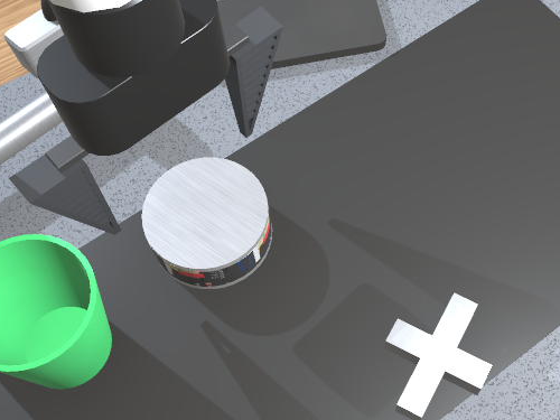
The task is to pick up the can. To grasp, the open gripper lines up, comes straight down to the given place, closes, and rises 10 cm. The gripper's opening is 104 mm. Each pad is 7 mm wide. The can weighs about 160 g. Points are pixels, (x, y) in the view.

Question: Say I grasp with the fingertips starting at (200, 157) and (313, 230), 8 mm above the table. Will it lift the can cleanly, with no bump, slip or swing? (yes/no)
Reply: no
